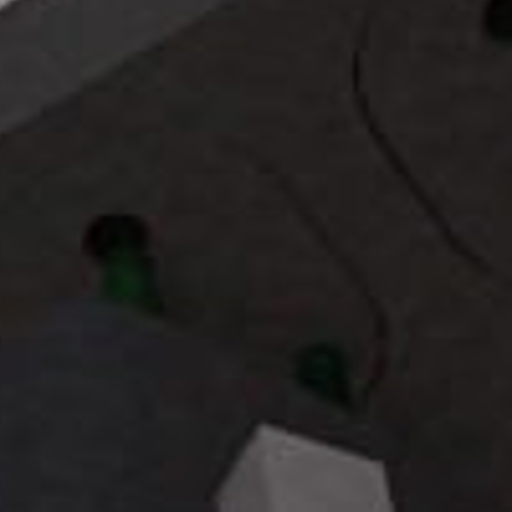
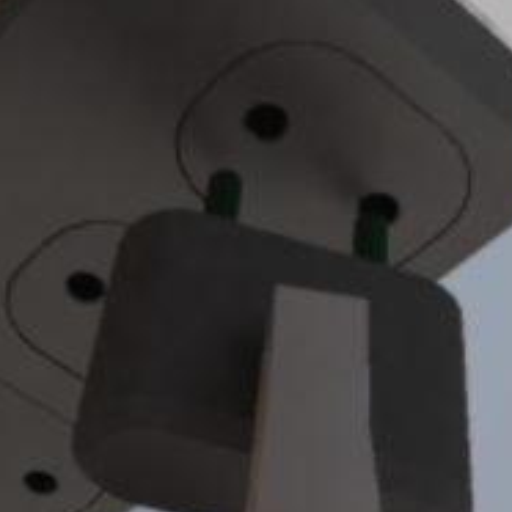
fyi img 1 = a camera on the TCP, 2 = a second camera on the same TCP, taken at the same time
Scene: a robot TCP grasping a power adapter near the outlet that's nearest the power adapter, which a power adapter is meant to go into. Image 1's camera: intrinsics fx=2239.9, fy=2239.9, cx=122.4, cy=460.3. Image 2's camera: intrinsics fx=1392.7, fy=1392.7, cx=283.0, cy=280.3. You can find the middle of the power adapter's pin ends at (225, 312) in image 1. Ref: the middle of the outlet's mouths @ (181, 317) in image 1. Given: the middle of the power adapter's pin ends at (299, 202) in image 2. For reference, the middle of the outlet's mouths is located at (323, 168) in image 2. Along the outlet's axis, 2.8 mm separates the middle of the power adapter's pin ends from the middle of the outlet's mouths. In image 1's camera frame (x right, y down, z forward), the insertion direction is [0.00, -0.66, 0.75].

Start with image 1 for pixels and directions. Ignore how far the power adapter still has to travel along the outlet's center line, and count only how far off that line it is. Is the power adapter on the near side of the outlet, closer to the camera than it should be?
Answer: Yes

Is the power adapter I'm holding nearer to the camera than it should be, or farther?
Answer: It's nearer than it should be.

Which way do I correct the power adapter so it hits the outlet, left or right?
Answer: left

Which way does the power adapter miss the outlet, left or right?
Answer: right

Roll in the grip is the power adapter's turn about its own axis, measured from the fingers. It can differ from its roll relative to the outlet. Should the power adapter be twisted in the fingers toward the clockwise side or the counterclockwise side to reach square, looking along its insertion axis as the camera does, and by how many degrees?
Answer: the counterclockwise side, 8 degrees

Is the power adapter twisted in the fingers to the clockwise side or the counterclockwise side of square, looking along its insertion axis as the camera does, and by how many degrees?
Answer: the clockwise side, 8 degrees

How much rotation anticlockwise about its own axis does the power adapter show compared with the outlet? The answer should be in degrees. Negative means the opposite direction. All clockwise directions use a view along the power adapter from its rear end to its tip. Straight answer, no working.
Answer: 24

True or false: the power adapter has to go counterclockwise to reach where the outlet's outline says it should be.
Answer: False.

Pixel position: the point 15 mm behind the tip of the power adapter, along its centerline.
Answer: (232, 430)

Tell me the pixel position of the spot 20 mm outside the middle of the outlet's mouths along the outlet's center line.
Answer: (186, 474)

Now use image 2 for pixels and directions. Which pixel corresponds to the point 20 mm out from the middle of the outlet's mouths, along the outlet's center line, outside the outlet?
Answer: (316, 271)

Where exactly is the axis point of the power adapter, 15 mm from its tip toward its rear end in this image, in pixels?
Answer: (292, 280)

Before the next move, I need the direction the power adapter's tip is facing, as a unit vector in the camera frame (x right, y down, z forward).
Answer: [0.06, -0.65, 0.76]

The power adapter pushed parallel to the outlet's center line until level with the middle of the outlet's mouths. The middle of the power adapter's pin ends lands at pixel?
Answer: (300, 189)

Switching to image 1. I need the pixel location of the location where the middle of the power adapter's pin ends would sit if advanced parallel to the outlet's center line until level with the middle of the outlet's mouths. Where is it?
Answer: (224, 292)
